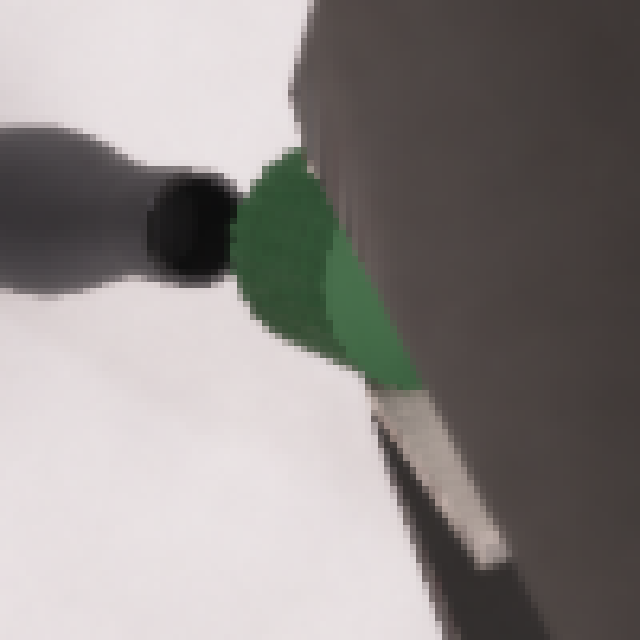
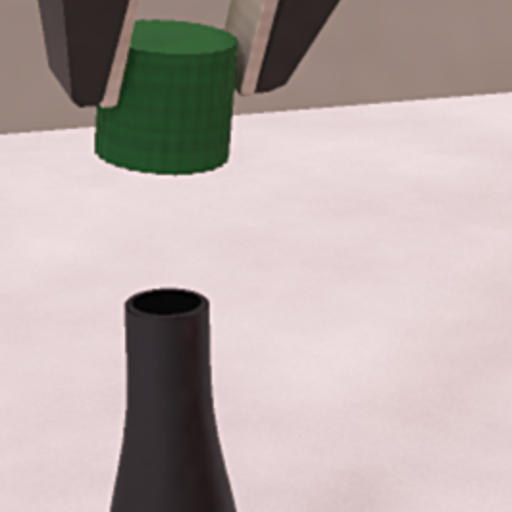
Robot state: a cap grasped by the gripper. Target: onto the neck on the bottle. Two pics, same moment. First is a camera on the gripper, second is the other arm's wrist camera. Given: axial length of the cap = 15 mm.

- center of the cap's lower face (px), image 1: (327, 243)
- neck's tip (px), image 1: (199, 229)
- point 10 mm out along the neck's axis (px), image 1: (252, 235)
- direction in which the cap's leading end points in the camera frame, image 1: [-0.27, -0.16, 0.95]
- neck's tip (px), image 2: (166, 302)
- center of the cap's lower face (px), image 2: (161, 153)
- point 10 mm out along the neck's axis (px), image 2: (164, 228)
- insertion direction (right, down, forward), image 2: [0.04, 0.96, 0.26]
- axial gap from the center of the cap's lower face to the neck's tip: 19 mm
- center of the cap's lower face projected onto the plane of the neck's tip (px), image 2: (165, 297)
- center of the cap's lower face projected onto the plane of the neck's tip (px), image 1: (215, 230)
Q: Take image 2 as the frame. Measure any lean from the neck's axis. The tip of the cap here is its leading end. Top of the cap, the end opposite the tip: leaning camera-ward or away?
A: Camera-ward
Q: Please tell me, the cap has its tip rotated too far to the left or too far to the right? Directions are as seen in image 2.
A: Too far to the left.
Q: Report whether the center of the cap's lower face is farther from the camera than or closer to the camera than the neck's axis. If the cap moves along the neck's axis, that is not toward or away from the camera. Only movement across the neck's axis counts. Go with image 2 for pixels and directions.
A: farther
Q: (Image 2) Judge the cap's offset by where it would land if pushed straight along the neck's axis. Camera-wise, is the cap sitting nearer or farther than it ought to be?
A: farther
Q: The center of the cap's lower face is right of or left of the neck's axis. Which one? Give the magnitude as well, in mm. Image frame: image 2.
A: 0 mm
